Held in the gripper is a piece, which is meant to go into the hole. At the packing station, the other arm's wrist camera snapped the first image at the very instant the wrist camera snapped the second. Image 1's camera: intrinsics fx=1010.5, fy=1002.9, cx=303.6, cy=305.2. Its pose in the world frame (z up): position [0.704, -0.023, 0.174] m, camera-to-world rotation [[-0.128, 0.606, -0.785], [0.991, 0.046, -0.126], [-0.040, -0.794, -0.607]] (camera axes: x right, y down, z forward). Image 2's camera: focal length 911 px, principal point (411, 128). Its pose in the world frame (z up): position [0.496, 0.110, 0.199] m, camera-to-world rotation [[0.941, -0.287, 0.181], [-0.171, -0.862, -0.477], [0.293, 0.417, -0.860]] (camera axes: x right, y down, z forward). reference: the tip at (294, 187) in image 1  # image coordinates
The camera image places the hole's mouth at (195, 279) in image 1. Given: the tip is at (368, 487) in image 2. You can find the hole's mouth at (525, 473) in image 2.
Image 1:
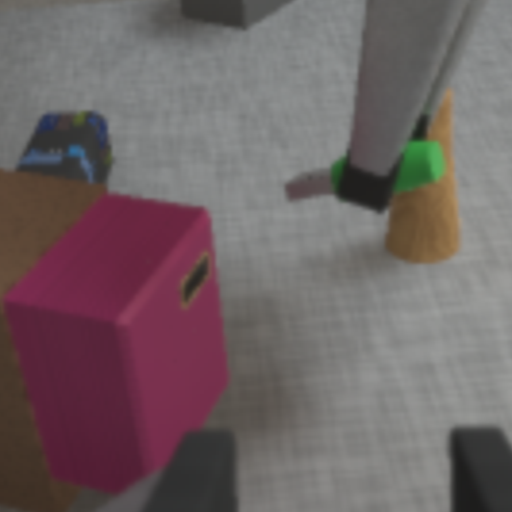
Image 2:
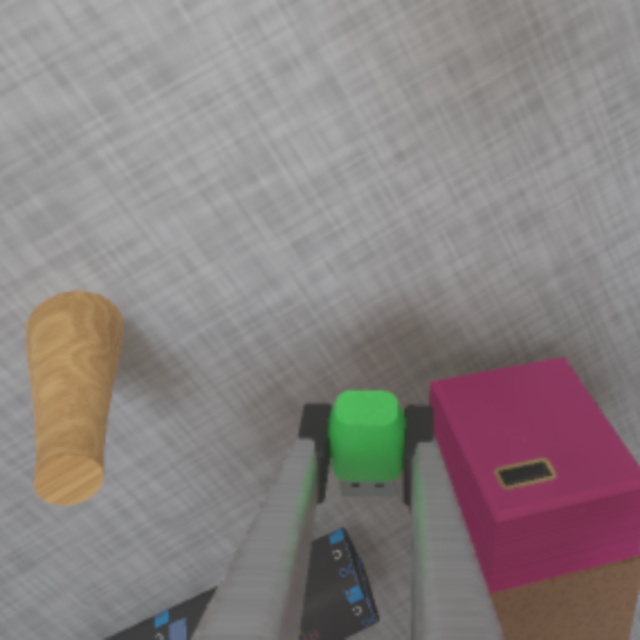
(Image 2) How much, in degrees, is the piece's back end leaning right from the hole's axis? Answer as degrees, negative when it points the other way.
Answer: 1
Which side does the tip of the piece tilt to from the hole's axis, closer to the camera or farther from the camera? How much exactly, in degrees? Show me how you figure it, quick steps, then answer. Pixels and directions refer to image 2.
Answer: If it were straight, the piece would be seen about 43° from end-on
It's seen about 25° from end-on
Its back end leans 43 - 25 = 18° closer to the camera, so its tip points farther from the camera
Answer: Farther, 18 degrees
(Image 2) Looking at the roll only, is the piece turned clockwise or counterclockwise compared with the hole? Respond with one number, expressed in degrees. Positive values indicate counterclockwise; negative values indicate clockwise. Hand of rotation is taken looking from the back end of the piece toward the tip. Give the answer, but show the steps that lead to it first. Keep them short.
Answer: Across its tip, its midline runs from (341, 486) to (394, 487)
Matched to the hole, that would run from (342, 494) to (393, 480)
So it's rolled about 17° clockwise
Answer: -17
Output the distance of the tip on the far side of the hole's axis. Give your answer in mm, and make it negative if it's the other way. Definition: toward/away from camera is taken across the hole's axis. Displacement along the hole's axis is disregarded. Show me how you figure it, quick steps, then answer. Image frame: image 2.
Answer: Image 2: tip at (368, 487), hole at (525, 473)
Image 1: tip at (294, 187), hole at (195, 279)
Let g be the gap along the axis, d the offset away from image 2's camera, and s the offset to the right in image 2
s ≈ -36.5 mm
In image 2 it looks -8.6 mm out along the axis: 0.7 g + 0.71 d + 0.08 s = -8.6
In image 1 it looks -25.6 mm across the axis (down is positive): 0.96 d + 0.29 s = -25.6
Solving: g = 7.7 mm, d = -15.6 mm
Answer: -15.6
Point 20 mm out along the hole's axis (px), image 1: (285, 295)
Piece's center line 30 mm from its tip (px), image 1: (416, 164)
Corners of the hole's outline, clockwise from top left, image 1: (206, 253), (208, 272), (184, 305), (181, 286)
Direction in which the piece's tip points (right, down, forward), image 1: [-0.92, 0.12, 0.38]
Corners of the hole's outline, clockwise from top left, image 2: (497, 471), (544, 460), (553, 475), (505, 486)
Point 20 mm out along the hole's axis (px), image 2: (532, 410)
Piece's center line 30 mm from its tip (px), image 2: (366, 419)
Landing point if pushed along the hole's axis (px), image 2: (367, 511)
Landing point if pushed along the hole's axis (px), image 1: (264, 182)
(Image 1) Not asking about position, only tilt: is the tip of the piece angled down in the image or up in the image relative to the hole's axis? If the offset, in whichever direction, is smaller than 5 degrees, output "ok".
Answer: Down
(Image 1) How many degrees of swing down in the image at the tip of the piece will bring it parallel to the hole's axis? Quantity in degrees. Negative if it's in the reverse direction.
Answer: -17
